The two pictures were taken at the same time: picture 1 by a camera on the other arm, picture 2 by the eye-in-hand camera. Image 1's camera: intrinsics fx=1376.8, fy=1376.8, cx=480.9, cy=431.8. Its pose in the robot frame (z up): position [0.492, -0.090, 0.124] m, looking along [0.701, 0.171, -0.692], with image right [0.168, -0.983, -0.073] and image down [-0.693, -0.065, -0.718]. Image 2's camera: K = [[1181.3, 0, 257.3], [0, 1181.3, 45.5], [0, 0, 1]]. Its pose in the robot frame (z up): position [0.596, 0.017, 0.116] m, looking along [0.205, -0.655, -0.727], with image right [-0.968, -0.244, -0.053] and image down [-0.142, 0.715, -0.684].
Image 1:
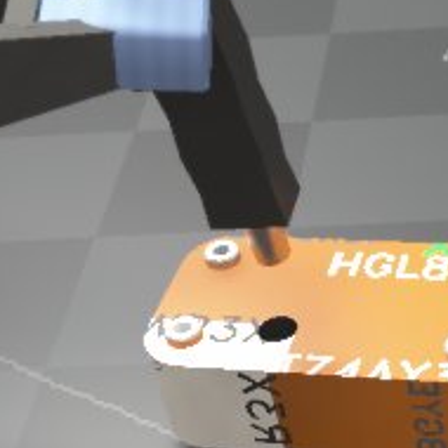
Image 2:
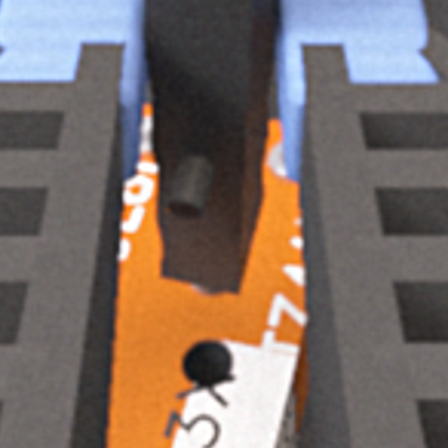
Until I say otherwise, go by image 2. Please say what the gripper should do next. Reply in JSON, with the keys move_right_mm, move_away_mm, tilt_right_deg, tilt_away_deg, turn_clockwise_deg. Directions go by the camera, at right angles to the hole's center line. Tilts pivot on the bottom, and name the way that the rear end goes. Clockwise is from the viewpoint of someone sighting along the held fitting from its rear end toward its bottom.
{"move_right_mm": -1.8, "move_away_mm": -1.5, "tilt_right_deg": -4, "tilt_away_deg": 7, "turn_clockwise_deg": 0}
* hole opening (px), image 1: [277, 328]
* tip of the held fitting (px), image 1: [273, 254]
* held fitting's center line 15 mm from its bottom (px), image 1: [235, 155]
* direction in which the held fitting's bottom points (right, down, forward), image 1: [0.17, 0.64, 0.75]
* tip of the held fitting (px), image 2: [213, 274]
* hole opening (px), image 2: [207, 363]
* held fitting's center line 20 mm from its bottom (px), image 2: [214, 154]
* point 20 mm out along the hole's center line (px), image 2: [187, 244]
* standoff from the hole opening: 12.6 mm
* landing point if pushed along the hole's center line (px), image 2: [223, 345]
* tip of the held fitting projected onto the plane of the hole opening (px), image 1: [291, 334]
